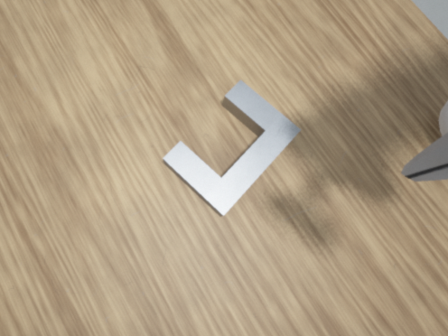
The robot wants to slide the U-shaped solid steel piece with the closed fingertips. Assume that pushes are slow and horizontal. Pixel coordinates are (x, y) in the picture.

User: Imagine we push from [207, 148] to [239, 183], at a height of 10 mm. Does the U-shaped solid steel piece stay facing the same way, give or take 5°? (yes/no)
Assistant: no
